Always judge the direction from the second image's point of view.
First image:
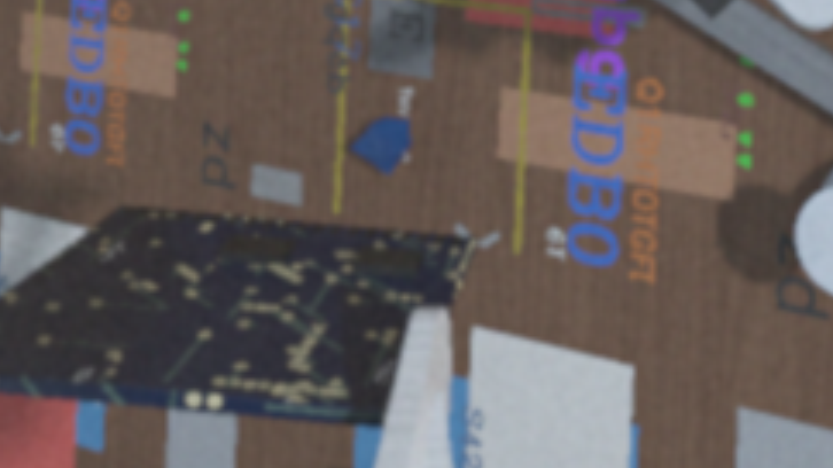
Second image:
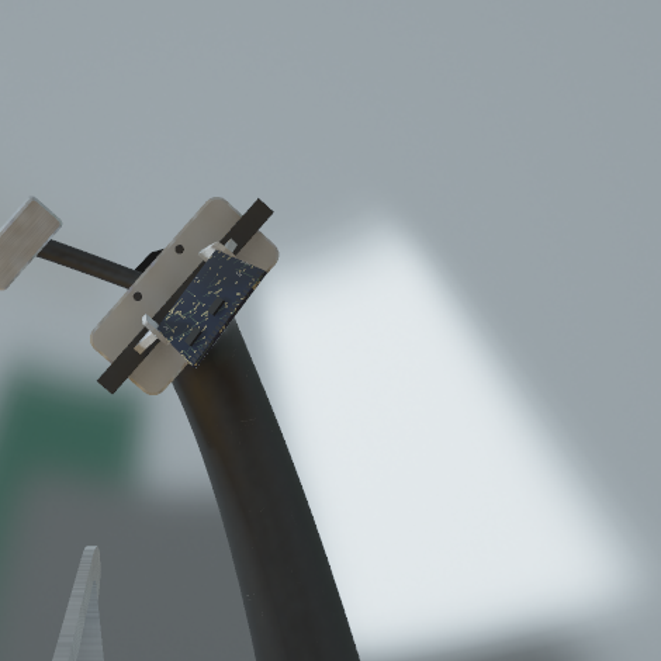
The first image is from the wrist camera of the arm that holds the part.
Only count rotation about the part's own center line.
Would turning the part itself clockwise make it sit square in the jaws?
yes

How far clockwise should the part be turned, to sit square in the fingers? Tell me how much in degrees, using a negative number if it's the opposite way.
5
